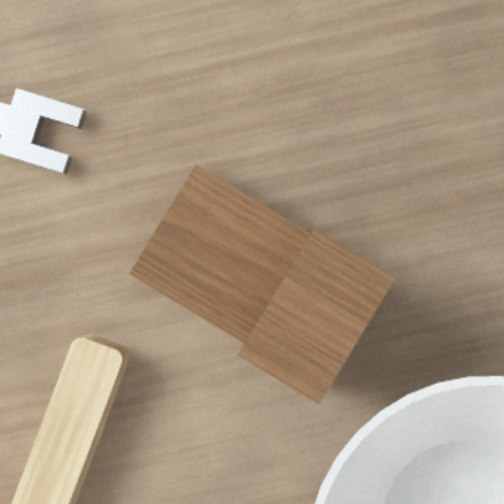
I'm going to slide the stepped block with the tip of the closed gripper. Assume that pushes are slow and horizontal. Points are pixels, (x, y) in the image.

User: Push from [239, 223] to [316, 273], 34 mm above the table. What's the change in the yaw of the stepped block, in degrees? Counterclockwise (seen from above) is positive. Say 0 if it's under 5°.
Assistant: -10
